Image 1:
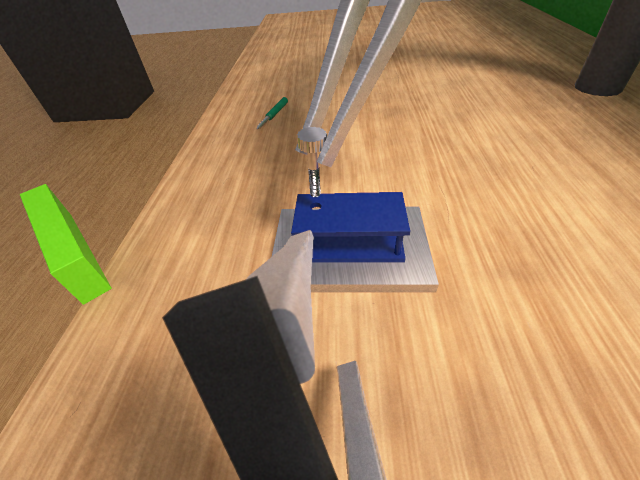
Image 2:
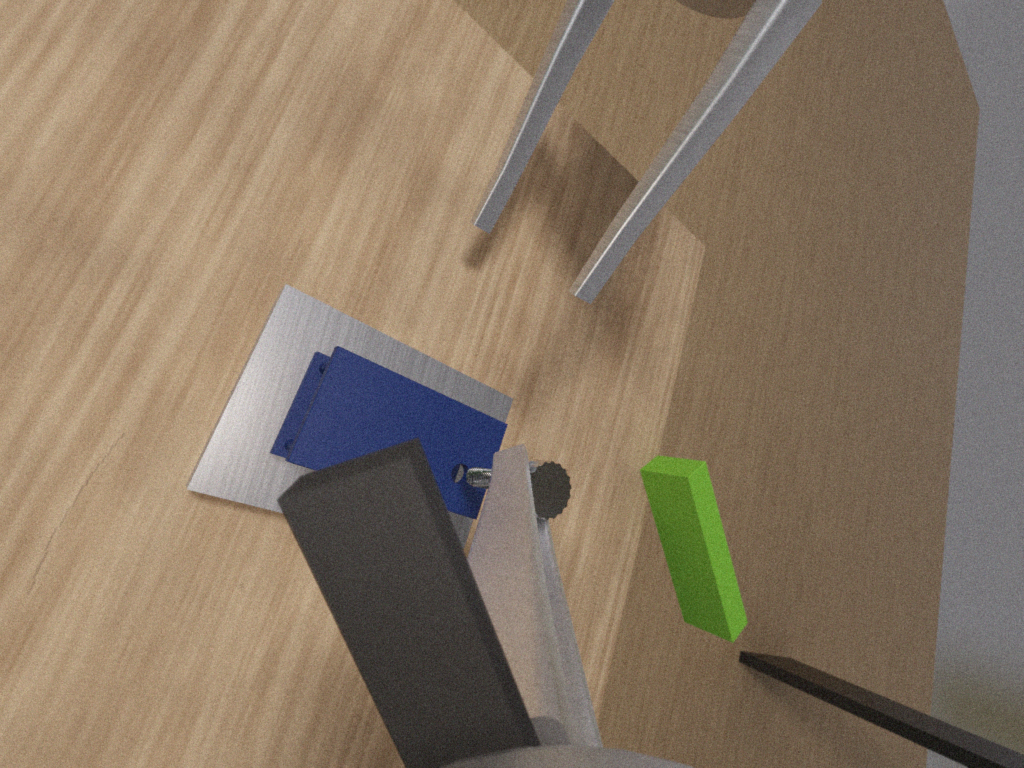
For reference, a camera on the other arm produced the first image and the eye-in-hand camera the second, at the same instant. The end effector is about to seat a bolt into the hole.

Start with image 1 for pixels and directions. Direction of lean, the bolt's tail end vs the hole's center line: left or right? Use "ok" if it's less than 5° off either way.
ok
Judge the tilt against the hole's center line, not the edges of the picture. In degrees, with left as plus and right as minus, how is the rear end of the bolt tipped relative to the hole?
-2°
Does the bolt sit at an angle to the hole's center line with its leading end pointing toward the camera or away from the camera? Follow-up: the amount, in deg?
2° away
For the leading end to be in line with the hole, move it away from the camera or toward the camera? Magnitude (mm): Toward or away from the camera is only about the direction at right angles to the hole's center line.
0 mm
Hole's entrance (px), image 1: [315, 206]
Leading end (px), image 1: [315, 194]
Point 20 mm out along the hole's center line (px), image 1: [313, 185]
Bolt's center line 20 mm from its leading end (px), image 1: [314, 172]
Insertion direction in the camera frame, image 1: [0.07, 0.70, 0.71]
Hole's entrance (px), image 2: [460, 473]
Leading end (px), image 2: [473, 476]
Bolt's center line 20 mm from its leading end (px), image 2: [500, 481]
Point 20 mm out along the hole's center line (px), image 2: [485, 480]
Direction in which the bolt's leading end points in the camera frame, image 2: [-0.57, 0.06, 0.82]
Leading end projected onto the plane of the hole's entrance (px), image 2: [459, 472]
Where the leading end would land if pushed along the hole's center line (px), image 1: [316, 206]
